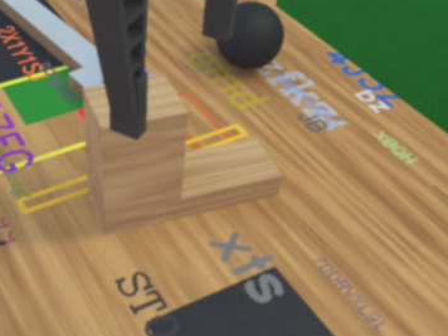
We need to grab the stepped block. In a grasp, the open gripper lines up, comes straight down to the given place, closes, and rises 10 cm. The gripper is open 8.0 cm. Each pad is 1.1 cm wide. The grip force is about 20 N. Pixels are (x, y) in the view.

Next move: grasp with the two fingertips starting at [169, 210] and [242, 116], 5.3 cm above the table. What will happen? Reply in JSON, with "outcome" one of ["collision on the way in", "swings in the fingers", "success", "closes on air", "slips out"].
{"outcome": "closes on air"}
